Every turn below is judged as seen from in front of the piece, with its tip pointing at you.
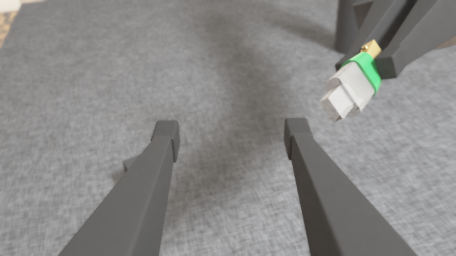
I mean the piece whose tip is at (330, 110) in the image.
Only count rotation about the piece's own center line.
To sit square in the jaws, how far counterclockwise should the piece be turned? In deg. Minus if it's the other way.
-20

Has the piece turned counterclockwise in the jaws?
Yes
